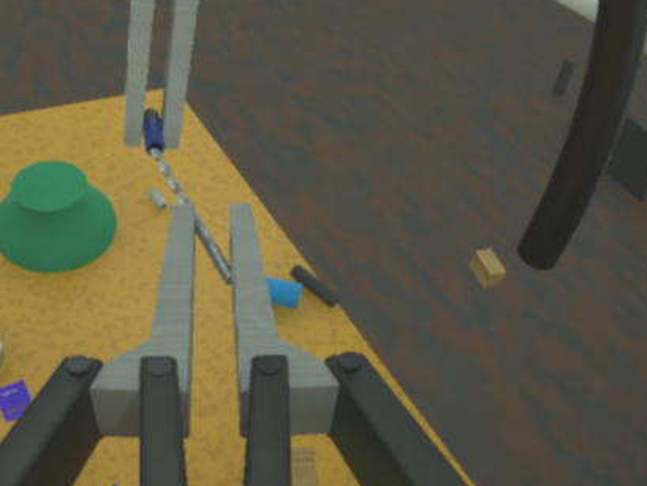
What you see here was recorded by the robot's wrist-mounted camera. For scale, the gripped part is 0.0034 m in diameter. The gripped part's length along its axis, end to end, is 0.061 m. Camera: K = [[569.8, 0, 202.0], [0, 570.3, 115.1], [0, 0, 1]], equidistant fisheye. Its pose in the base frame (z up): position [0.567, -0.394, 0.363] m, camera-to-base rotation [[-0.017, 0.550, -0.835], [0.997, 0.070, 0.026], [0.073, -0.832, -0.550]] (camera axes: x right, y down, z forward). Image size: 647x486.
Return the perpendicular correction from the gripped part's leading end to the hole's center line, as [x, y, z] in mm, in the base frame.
[0.0, 0.0, -0.1]
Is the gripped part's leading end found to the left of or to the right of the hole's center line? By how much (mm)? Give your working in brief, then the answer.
Leading end at [155, 151], hole at [155, 148]
Gap along the axis ≈ 2.3 mm
Pushed straight in, it lands at [155, 147]
Its miss has a component of 0.1 px left
Scale that way ≈ 2.97 px/mm
Offset = 0.1 / 2.97 = 0.0 mm
So: 0.0 mm
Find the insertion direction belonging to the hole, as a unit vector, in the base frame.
[-0.98, -0.16, -0.14]
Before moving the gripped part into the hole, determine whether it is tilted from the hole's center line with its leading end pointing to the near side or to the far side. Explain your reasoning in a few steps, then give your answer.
Leading end at [155, 151]
50 mm back along its center line: [214, 252]
If it were straight, that would be at [171, 245]
The difference has a component of 18.5 px to the far side
At about 2.89 px/mm, that's 18.5 / 2.89 = 6.4 mm
Its back end leans asin(6.4 / 50) = 7° that way, so its leading end points to the near side
So: near side
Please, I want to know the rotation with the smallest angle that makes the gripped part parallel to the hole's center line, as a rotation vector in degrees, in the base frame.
[3, -5, -14]
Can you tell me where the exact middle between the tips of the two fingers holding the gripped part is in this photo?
[212, 226]
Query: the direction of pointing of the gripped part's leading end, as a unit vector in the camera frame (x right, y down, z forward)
[-0.38, -0.50, 0.78]
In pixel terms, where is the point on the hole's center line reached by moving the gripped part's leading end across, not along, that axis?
[155, 151]
